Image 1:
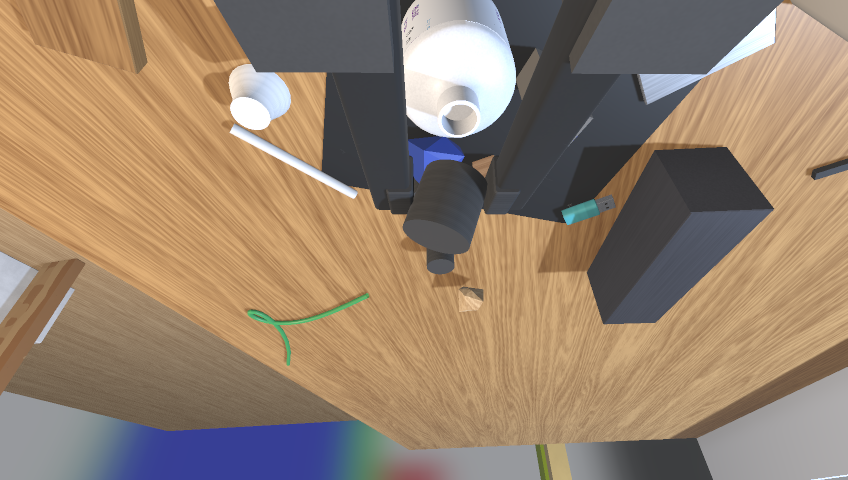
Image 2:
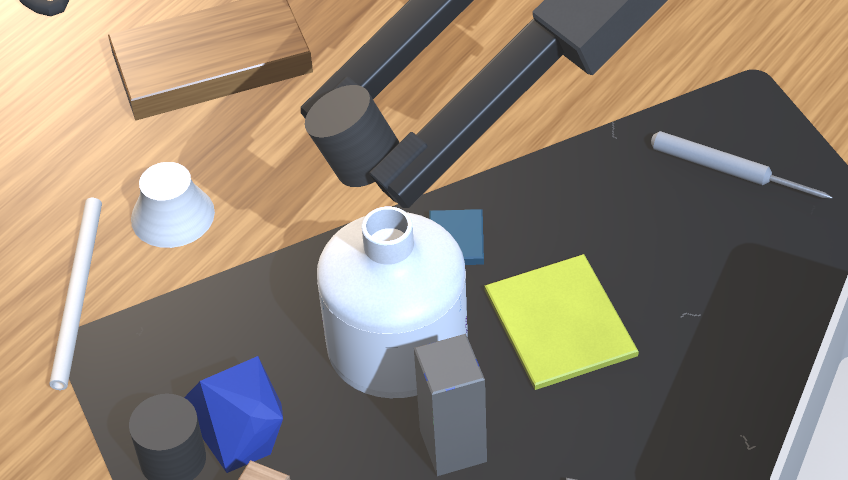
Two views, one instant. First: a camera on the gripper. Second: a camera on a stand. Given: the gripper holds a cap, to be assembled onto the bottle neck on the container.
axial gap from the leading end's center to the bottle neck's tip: 0.032 m
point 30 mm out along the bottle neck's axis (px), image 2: (381, 167)
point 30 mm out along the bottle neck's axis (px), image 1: (464, 170)
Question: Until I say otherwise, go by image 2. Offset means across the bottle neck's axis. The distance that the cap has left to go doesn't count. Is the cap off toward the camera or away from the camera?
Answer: away from the camera
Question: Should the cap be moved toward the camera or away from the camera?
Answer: toward the camera
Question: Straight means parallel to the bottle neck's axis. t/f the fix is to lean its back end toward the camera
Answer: true
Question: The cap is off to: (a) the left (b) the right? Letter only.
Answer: a
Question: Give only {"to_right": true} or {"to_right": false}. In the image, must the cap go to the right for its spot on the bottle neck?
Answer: {"to_right": true}
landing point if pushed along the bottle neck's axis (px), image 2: (375, 223)
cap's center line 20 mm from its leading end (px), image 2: (342, 120)
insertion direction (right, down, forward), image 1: [-0.01, -0.80, 0.60]
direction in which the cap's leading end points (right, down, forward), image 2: [0.42, 0.65, 0.63]
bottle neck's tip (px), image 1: (459, 120)
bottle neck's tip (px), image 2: (386, 225)
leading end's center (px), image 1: (455, 180)
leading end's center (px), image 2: (369, 161)
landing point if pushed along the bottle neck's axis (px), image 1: (451, 125)
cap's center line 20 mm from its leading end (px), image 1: (439, 227)
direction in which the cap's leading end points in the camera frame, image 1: [0.32, -0.88, 0.36]
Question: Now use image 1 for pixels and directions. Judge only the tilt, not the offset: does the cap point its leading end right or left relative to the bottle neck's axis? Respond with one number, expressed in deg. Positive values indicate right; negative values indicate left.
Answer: 21
